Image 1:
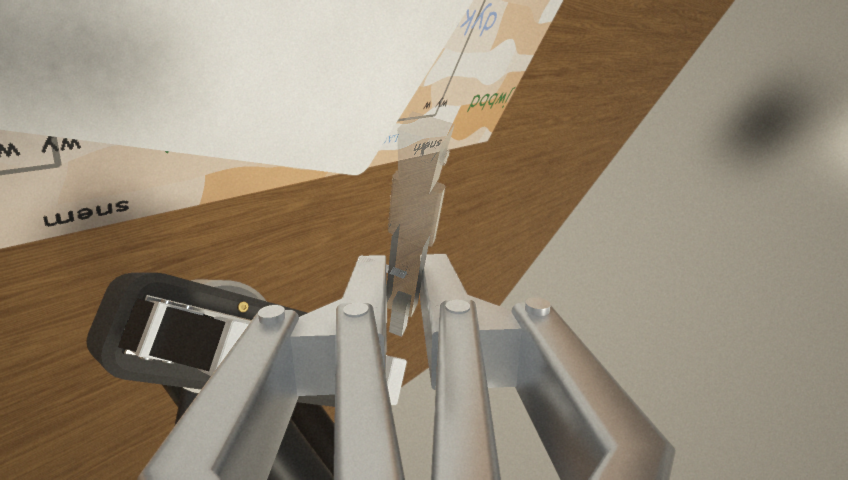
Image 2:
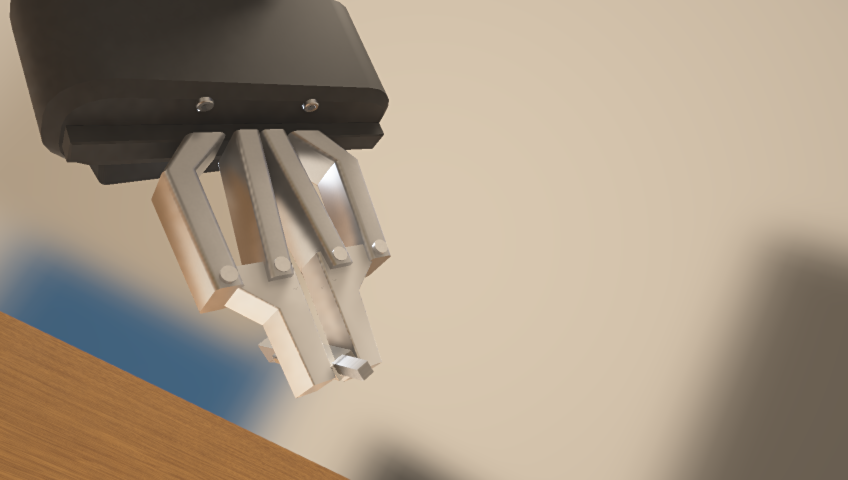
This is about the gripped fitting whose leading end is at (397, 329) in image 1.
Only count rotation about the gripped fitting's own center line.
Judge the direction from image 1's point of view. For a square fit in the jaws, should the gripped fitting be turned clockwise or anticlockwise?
Anticlockwise
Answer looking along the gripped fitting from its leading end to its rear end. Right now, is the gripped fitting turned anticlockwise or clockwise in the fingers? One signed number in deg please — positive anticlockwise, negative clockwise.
+24
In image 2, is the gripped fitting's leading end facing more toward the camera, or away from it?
Toward
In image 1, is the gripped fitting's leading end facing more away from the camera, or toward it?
Away
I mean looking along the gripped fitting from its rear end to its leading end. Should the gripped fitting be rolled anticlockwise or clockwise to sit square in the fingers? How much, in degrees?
Anticlockwise, 24 deg
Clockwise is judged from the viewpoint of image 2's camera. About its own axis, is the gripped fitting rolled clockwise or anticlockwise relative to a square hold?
Anticlockwise
